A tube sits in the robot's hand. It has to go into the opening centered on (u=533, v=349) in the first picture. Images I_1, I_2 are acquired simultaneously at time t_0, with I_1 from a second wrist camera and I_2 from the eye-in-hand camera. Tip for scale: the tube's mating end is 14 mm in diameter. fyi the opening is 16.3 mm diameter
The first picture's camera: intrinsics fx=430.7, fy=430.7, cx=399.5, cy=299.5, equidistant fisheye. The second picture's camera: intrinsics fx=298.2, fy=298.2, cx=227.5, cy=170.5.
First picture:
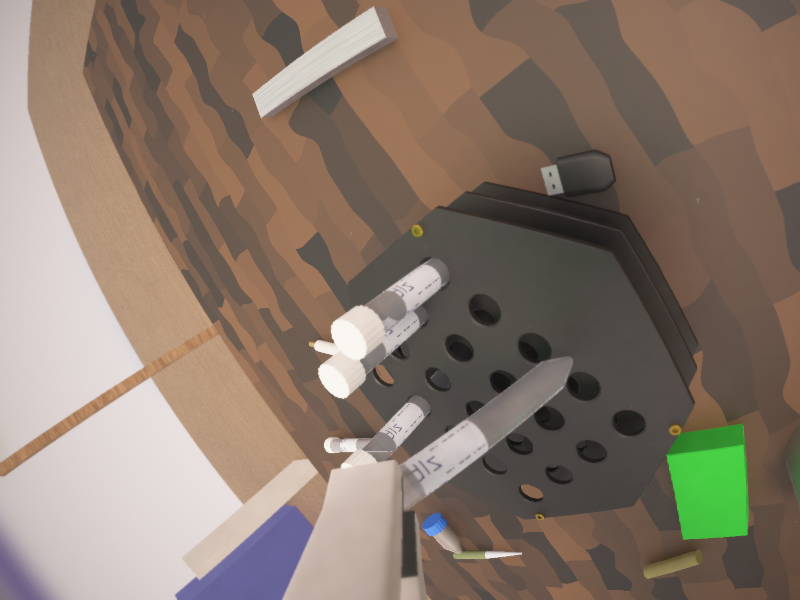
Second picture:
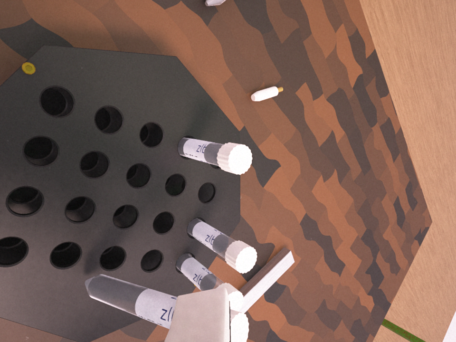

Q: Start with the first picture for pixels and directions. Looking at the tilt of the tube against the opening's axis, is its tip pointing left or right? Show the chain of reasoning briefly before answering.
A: Tip at (569, 359)
50 mm back along its center line: (486, 427)
If it were straight, that would be at (528, 439)
The difference has a component of 41.2 px left
At about 2.78 px/mm, that's 41.2 / 2.78 = 14.8 mm
Its back end leans asin(14.8 / 50) = 17° that way, so its tip points right
Answer: Right
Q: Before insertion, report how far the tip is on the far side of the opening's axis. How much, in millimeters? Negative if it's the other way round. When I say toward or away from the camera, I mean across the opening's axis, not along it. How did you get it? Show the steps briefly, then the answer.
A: The first picture: tip at (569, 359), opening at (533, 349)
The second picture: tip at (87, 282), opening at (113, 258)
Let g be the gap along the axis, d the offset away from the first picture's camera, and s the offset to the right in the first picture
s ≈ 16.4 mm
In the first picture it looks -4.8 mm out along the axis: 0.62 g + 0.78 d - 0.05 s = -4.8
In the second picture it looks 2.7 mm out along the axis: 0.49 g - 0.7 d - 0.52 s = 2.7
Solving: g = 7.3 mm, d = -10.9 mm
Answer: -10.9
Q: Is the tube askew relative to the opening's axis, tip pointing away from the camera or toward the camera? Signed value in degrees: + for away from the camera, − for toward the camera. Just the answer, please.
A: -13
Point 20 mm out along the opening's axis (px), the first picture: (517, 374)
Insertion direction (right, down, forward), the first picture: [0.57, -0.43, 0.70]
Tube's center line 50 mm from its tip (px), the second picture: (138, 300)
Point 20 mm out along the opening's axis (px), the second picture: (122, 271)
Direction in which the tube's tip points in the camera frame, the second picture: [-0.82, 0.02, 0.57]
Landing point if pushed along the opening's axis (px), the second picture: (85, 277)
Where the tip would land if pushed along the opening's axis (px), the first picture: (574, 350)
